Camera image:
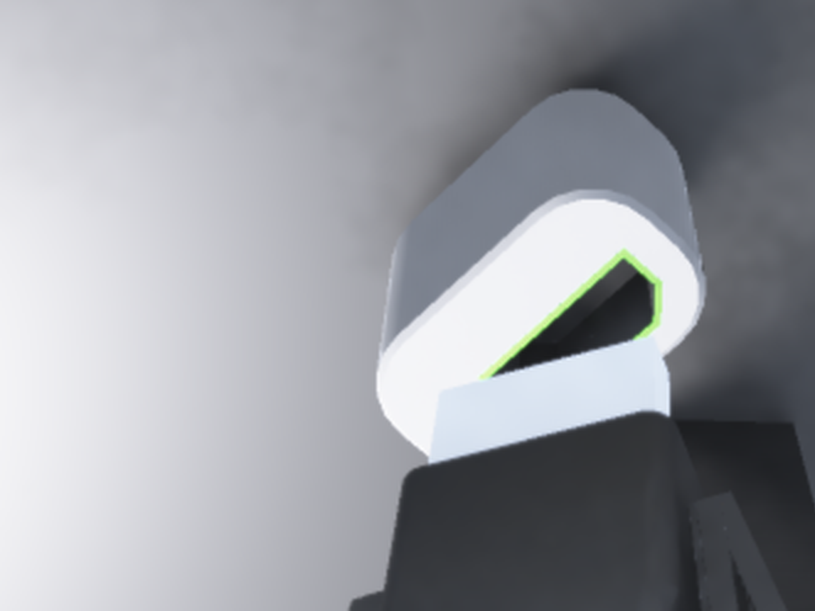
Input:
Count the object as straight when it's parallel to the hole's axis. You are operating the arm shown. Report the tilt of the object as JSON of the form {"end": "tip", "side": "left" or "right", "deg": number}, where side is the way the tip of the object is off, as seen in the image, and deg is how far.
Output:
{"end": "tip", "side": "right", "deg": 4}
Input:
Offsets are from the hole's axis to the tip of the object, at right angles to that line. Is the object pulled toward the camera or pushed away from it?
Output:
pulled
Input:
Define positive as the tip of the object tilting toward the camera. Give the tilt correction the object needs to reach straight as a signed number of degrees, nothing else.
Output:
-5
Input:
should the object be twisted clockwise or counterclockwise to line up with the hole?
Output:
counterclockwise
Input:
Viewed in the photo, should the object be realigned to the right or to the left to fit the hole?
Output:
Right
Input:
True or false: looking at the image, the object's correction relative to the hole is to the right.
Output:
True
